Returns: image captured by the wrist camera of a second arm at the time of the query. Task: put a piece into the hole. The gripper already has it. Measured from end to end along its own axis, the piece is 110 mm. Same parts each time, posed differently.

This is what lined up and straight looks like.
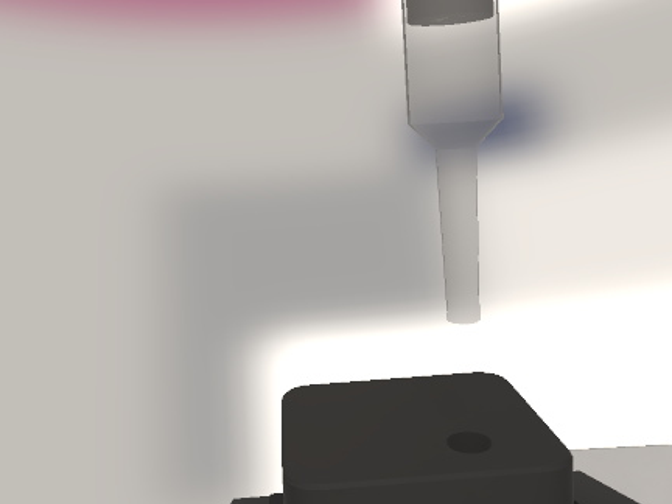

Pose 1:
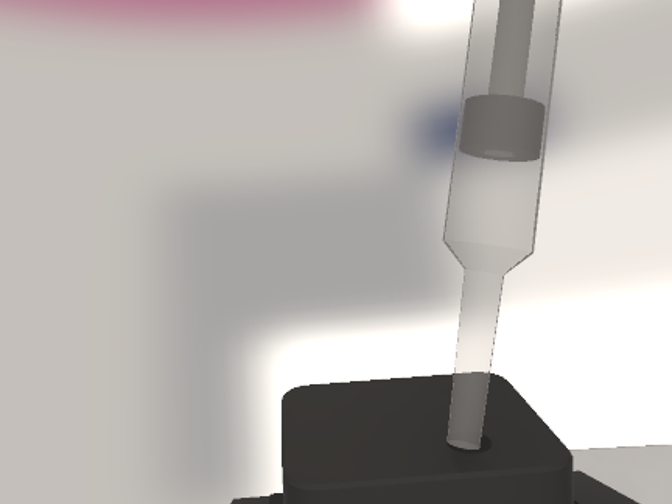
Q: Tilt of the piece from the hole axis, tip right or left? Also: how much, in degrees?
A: 10° left
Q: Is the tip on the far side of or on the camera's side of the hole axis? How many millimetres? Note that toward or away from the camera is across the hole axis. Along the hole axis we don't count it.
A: 2 mm to the camera's side
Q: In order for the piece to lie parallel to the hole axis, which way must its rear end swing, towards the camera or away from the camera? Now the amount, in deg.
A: 14° towards
